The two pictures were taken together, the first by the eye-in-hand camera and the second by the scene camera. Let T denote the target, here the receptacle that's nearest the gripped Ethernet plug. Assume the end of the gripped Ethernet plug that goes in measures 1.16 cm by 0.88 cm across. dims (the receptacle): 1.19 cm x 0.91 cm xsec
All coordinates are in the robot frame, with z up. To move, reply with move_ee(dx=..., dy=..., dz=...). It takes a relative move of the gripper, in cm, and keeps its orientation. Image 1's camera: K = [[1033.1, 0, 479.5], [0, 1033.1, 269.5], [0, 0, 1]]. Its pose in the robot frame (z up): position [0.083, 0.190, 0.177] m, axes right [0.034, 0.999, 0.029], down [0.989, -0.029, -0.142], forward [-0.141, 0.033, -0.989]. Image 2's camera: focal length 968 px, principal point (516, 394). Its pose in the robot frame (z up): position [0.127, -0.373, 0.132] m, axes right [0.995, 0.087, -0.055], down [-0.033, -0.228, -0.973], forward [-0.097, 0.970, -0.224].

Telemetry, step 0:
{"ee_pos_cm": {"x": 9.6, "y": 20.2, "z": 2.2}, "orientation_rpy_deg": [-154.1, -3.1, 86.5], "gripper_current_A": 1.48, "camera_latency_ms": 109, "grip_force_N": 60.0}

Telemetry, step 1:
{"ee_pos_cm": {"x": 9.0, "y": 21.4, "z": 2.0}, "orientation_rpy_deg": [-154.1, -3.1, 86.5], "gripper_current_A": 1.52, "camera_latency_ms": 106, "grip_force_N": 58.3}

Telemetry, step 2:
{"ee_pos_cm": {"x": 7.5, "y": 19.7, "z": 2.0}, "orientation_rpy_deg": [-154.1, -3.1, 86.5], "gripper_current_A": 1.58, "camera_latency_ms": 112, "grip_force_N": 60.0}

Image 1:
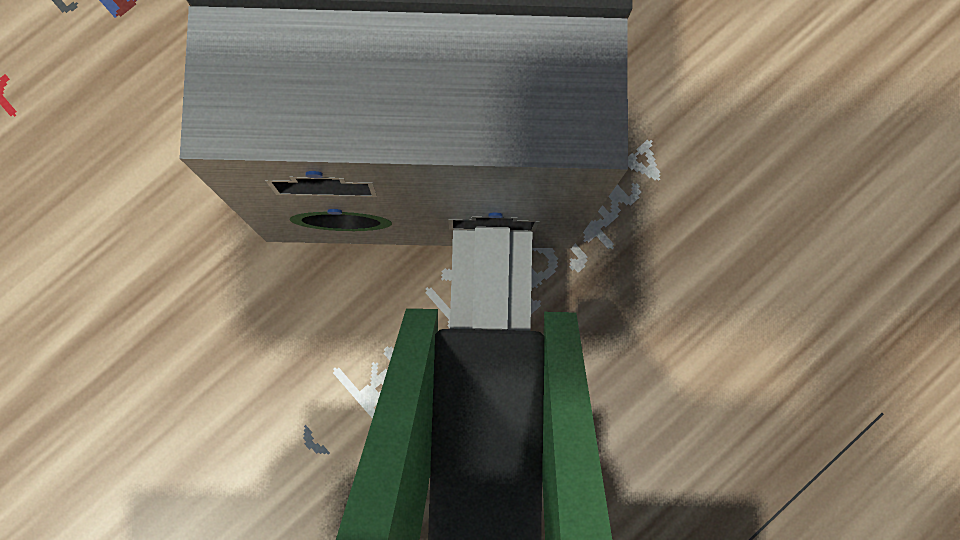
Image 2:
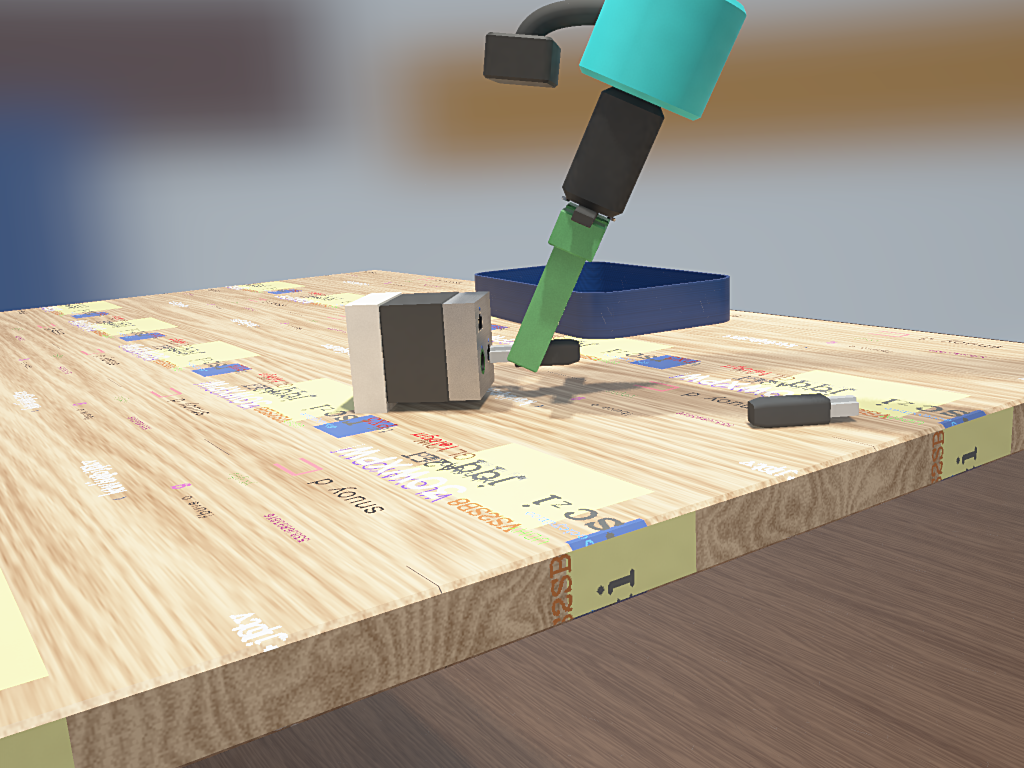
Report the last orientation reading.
[-154.1, -3.1, 86.5]

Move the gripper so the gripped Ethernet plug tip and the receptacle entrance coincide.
move_ee(dx=-0.1, dy=0.0, dz=0.1)

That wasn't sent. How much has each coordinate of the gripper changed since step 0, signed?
{"x": -2.1, "y": -0.5, "z": -0.2}
